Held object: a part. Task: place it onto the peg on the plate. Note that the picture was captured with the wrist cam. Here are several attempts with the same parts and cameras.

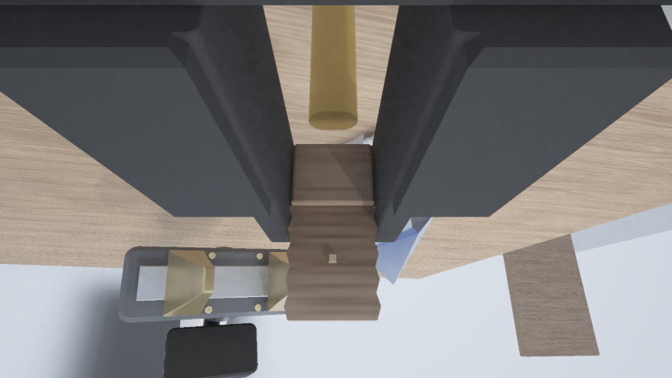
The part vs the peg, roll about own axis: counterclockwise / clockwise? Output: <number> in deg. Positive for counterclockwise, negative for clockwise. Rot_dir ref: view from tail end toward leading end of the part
0.0

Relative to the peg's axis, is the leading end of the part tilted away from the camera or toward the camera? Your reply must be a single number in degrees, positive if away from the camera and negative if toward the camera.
0.0

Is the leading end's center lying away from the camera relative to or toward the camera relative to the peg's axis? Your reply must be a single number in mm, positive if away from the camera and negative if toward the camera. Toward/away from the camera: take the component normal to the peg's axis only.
0.0

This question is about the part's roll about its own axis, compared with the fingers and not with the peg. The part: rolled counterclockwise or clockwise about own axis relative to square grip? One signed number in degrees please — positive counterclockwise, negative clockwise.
0.0

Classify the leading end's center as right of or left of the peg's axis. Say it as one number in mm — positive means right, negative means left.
0.0

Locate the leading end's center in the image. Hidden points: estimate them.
(333, 157)

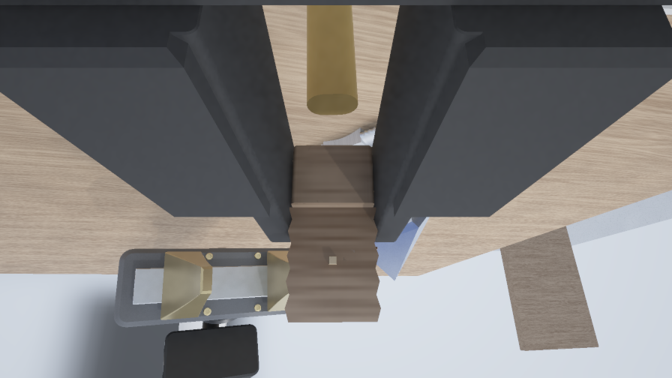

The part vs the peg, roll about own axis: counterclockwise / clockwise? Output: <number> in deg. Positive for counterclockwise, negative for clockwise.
0.0

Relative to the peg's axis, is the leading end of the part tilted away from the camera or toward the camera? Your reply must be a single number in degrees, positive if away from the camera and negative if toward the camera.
-1.9

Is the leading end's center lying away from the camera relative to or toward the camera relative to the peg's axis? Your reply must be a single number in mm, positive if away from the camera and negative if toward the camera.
4.8

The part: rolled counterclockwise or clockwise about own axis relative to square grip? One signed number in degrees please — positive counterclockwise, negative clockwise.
0.0

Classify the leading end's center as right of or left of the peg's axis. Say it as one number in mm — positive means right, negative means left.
-0.3

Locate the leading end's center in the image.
(332, 157)

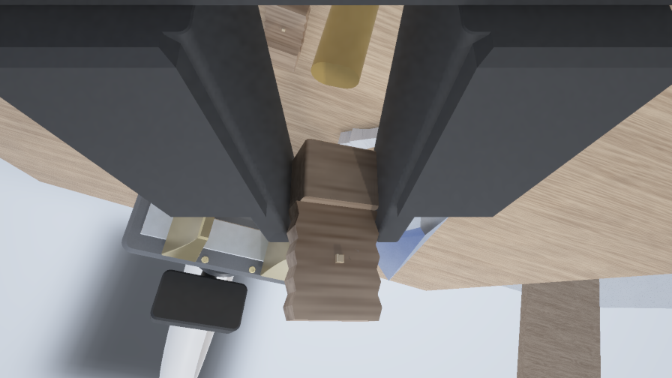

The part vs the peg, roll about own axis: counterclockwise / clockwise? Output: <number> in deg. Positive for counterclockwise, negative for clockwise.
-21.3

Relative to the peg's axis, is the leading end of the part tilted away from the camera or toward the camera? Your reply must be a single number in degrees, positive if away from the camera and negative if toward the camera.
2.9

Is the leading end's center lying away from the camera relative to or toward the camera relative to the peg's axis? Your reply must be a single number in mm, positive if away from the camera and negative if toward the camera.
4.7

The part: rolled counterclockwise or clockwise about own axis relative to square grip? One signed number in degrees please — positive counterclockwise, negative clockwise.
-21.3

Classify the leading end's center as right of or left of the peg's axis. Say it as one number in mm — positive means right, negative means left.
4.9

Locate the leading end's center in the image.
(333, 157)
